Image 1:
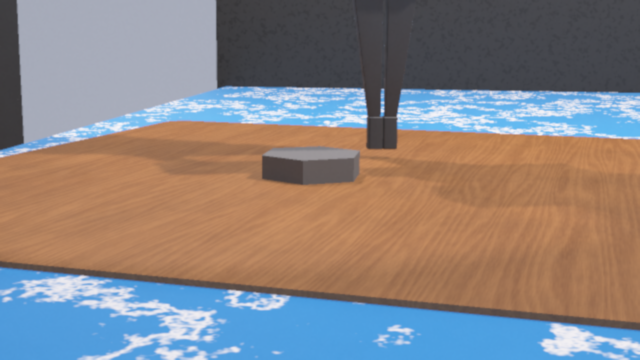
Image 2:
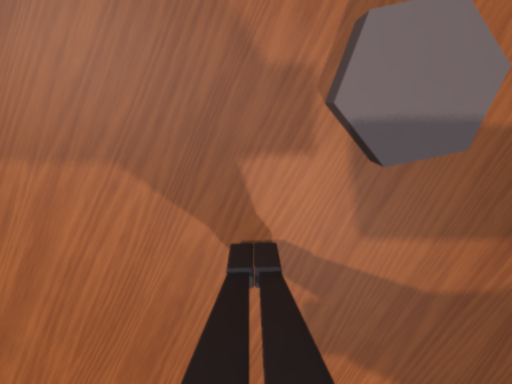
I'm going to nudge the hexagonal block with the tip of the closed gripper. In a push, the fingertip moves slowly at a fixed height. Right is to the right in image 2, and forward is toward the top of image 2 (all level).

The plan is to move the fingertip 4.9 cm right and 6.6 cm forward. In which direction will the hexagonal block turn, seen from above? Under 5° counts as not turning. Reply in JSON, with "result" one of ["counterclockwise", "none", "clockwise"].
{"result": "clockwise"}

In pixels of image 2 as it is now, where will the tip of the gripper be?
[401, 65]

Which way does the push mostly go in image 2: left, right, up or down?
up

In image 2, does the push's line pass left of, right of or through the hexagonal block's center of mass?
Left of it
